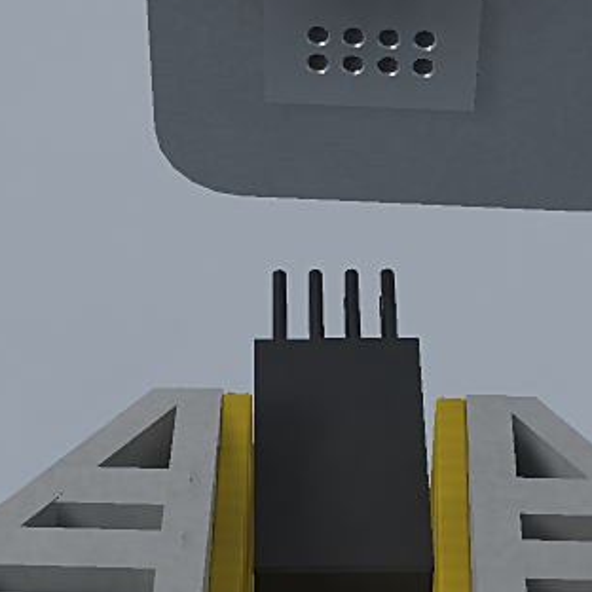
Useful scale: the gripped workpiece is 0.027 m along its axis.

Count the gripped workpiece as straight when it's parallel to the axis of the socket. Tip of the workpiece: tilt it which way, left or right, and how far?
5° to the right

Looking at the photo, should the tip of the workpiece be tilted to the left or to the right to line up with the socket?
To the right.

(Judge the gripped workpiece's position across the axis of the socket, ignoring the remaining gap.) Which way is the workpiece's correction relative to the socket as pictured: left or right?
Right

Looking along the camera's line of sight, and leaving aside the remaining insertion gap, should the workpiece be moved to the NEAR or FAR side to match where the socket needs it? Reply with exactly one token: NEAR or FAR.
NEAR
